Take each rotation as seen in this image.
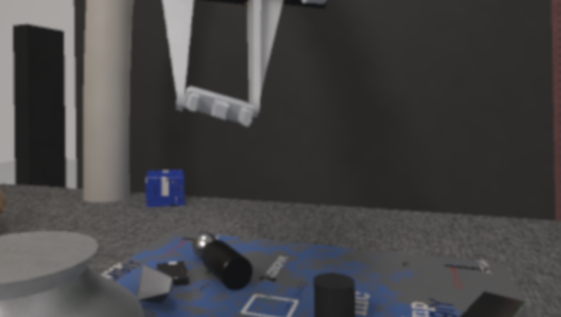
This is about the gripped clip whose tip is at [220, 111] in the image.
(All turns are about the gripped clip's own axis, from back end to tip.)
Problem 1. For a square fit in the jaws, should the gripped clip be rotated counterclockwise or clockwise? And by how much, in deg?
11° counterclockwise
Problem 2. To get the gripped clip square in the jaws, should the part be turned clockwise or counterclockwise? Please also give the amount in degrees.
11° counterclockwise
